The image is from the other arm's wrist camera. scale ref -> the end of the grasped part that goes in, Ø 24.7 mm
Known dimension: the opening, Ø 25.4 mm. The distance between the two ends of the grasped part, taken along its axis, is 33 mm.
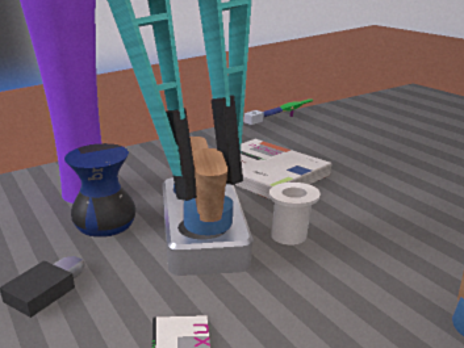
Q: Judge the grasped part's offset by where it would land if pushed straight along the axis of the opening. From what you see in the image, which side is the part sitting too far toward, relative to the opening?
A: The right
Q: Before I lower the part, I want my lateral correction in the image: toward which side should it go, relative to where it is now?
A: The left.
